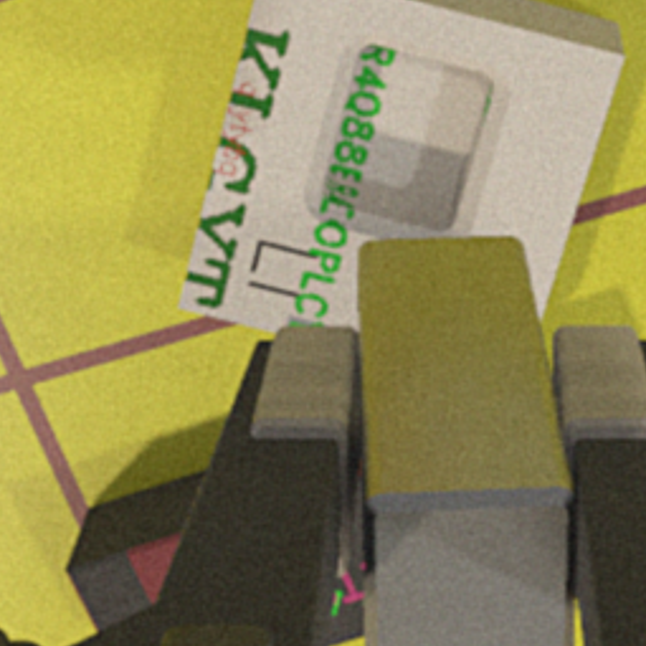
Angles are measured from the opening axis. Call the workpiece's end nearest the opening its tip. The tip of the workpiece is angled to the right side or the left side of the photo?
It is angled to the left side.
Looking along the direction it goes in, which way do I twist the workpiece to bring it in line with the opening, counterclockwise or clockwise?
Twist it 15° clockwise.
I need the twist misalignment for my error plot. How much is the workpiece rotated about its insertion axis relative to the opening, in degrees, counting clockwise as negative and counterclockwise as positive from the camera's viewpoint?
15°
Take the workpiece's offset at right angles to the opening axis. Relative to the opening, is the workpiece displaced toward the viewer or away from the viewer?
Away from the viewer
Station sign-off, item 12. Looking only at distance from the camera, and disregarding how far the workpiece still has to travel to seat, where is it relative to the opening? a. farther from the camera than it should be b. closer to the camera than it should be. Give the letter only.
a
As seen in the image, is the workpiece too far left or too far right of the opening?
Too far right
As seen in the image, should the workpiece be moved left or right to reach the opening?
Left
